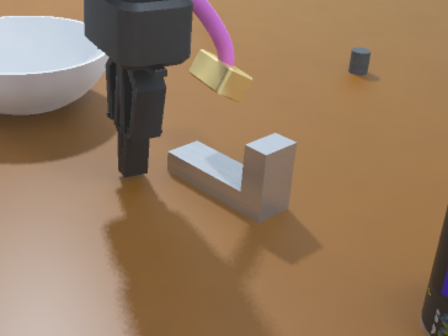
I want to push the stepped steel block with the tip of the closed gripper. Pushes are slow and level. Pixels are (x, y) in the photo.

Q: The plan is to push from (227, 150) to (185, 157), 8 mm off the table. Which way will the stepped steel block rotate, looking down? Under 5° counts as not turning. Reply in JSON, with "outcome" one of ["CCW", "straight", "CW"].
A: {"outcome": "CCW"}
